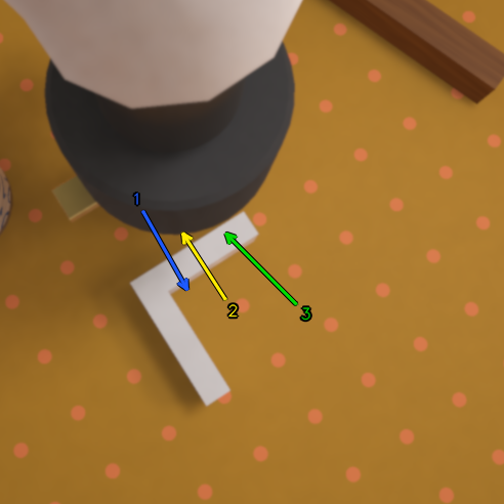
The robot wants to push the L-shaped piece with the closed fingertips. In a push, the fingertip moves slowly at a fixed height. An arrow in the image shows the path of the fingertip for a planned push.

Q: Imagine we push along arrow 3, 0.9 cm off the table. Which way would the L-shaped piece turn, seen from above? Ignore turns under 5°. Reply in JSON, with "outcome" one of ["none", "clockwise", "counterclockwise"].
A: {"outcome": "counterclockwise"}
